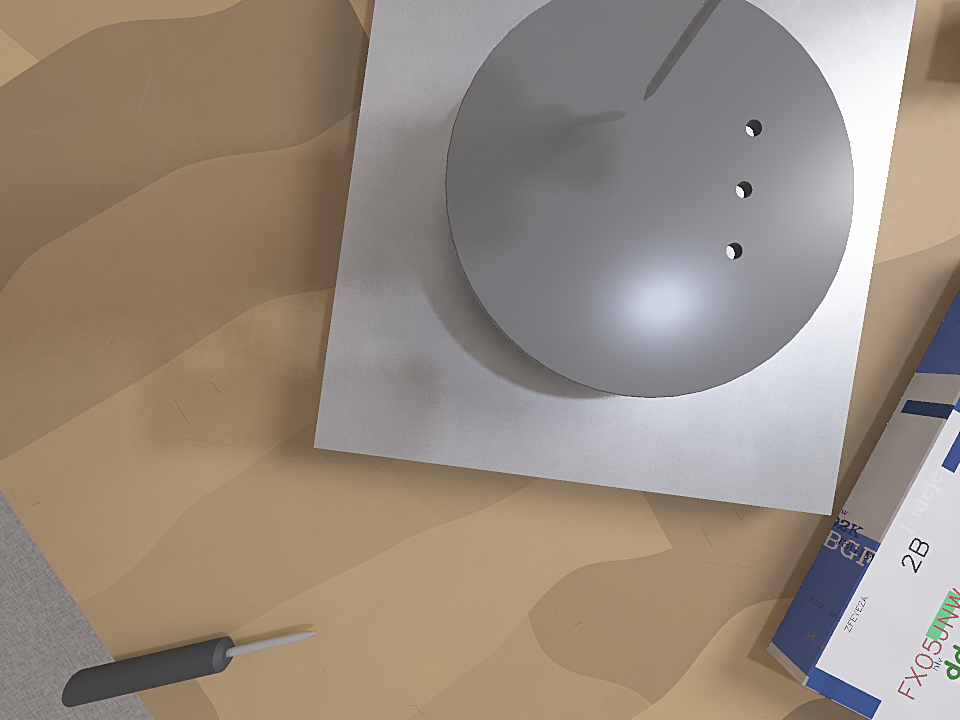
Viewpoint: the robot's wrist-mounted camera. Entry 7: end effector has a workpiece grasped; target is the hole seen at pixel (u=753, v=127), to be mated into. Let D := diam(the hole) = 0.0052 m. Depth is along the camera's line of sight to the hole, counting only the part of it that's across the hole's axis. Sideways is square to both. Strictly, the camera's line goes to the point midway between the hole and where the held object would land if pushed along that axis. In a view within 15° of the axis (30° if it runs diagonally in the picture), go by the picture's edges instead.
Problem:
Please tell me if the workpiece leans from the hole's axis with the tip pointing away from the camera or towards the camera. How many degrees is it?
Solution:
0 deg

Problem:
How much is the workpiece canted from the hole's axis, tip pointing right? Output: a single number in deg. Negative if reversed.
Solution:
0

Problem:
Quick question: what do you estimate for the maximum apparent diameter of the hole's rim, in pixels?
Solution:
17

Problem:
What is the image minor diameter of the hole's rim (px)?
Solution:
16

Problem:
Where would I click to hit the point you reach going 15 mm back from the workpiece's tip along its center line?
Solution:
(673, 57)

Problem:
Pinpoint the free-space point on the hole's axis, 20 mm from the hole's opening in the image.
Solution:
(817, 78)

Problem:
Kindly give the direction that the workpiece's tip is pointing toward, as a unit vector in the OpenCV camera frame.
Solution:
[-0.04, -0.02, 1.00]

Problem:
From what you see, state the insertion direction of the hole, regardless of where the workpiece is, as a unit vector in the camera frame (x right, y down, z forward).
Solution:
[-0.04, -0.02, 1.00]

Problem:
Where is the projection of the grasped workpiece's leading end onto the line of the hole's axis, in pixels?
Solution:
(768, 116)

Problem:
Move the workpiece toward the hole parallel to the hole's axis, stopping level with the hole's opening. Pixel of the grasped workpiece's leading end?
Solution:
(635, 112)

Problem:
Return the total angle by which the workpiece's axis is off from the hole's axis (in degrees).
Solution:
0
